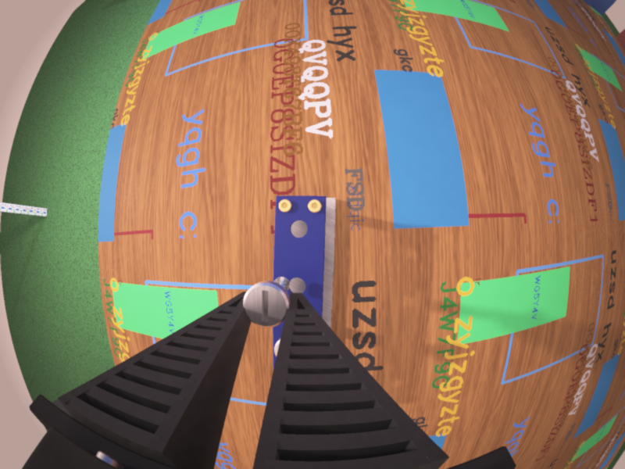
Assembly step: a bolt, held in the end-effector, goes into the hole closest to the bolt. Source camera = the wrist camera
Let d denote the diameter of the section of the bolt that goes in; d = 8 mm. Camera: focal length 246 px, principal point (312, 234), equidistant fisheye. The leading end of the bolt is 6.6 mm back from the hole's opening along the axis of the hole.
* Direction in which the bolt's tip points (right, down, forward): [0.00, 0.04, 1.00]
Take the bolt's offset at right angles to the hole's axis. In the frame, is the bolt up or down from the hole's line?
It's up from the line in the frame.
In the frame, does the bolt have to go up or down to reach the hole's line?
It has to go down in the frame.
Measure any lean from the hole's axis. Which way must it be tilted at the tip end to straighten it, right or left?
right
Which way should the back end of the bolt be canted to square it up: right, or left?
It should be canted left.
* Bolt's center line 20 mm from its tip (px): (276, 292)
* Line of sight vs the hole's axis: 14°
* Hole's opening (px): (296, 286)
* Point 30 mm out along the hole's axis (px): (283, 298)
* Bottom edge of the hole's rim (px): (297, 294)
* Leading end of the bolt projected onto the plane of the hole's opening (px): (284, 282)
